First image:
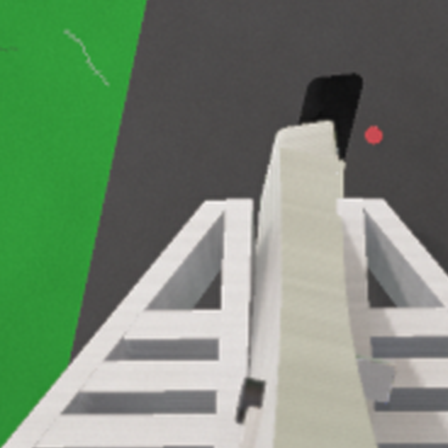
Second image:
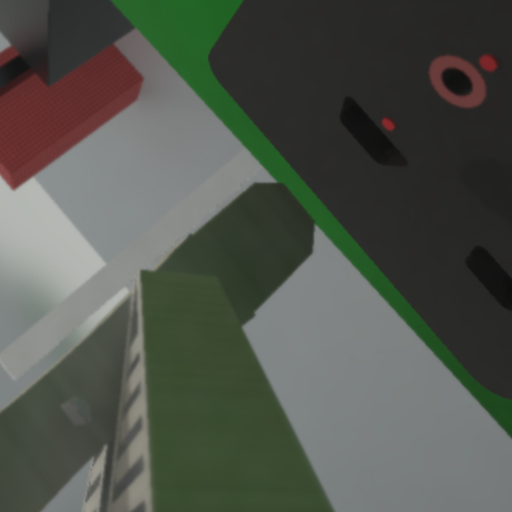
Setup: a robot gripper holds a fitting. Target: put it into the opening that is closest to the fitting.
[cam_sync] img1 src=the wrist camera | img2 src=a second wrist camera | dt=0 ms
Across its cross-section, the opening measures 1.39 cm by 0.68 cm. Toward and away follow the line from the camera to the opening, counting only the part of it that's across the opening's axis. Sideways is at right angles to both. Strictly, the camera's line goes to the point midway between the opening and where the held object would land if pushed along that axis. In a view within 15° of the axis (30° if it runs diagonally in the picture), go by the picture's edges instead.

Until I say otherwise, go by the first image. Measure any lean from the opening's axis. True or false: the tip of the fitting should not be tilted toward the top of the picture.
True
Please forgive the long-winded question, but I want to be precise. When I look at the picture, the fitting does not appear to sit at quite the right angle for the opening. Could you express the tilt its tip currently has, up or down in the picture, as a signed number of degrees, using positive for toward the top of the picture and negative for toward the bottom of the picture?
+1.6°
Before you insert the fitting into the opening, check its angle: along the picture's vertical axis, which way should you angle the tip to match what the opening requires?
Down
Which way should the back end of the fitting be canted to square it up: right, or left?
It should be canted left.
